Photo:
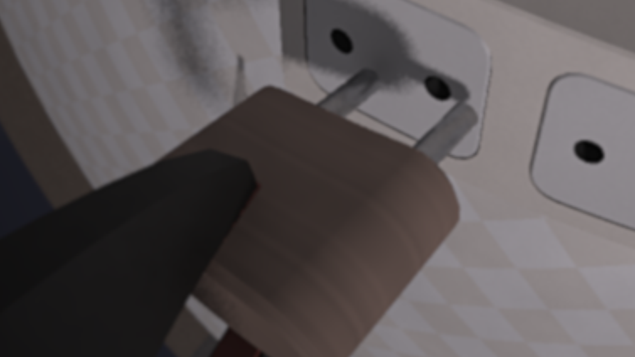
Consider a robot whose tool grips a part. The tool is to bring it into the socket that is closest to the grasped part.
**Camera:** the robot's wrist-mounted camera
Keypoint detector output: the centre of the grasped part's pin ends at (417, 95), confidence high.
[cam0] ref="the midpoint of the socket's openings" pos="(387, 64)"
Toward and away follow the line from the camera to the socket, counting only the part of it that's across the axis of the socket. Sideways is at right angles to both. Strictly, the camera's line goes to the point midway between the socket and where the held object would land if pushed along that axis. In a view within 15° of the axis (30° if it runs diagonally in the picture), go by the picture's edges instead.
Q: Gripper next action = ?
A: Swing the part's rear end 5° down in the image and 2° towards the camera, pivoting on its tip. Turn it 13° clockwise, as seen from its rear end. Shift the part 6.8 mm up in the image and 2.8 mm away from the camera. Then slide it straight in.
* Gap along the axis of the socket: 2.5 mm
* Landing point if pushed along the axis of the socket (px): (425, 86)
